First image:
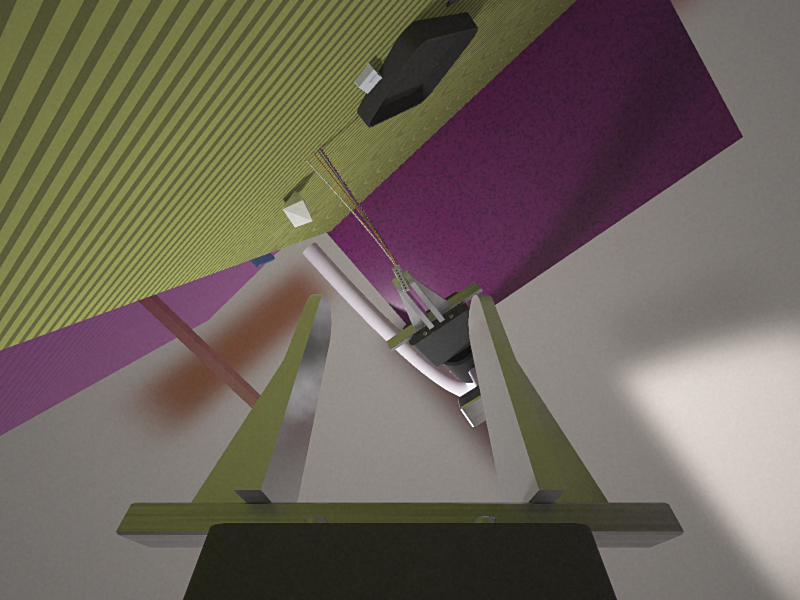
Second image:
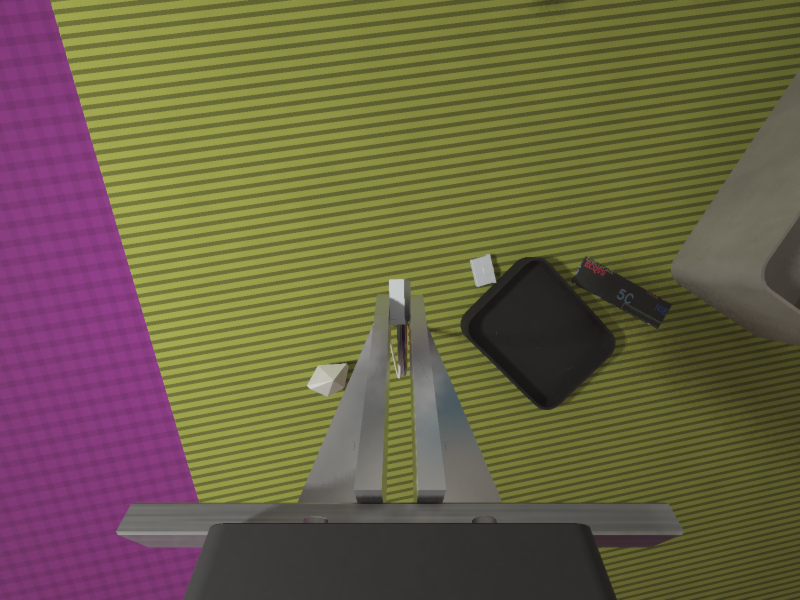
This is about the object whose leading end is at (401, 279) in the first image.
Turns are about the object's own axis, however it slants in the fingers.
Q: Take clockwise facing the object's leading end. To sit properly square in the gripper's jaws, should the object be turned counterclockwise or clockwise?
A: counterclockwise
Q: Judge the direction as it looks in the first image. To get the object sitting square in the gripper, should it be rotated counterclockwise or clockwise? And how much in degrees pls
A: counterclockwise, 8°
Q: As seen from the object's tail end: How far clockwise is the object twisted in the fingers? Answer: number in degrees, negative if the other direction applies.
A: -8
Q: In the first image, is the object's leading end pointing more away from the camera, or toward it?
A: toward
